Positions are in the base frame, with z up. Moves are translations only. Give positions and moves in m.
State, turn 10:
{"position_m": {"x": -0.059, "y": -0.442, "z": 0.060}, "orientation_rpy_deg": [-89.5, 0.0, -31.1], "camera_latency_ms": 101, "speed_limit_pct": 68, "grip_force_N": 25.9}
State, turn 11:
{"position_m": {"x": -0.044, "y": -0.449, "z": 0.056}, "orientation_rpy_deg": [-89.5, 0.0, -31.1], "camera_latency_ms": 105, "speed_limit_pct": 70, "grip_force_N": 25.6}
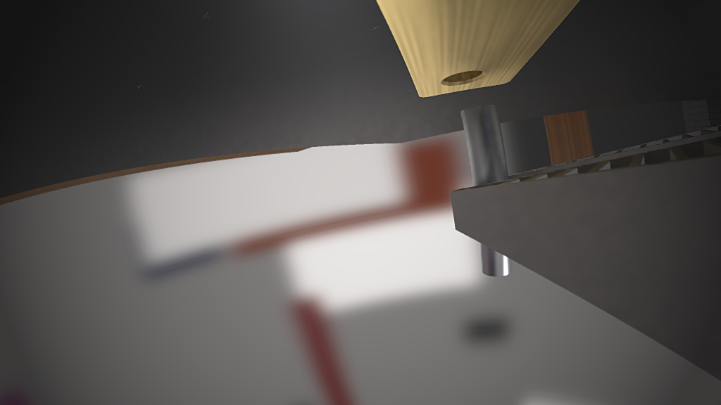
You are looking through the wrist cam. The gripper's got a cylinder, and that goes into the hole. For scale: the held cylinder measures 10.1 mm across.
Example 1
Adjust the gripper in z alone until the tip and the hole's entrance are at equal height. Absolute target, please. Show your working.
Now at {"x": -0.044, "y": -0.449, "z": 0.056}
Move by {"x": 0.000, "y": 0.000, "z": -0.008}
x: -0.044 + 0.000 = -0.044
y: -0.449 + 0.000 = -0.449
z: 0.056 - 0.008 = 0.048
=> {"x": -0.044, "y": -0.449, "z": 0.048}
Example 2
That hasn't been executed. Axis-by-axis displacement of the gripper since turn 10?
{"x": 0.015, "y": -0.007, "z": -0.004}
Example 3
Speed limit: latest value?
70%
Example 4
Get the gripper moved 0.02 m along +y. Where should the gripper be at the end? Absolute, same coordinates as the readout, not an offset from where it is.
{"x": -0.044, "y": -0.429, "z": 0.056}
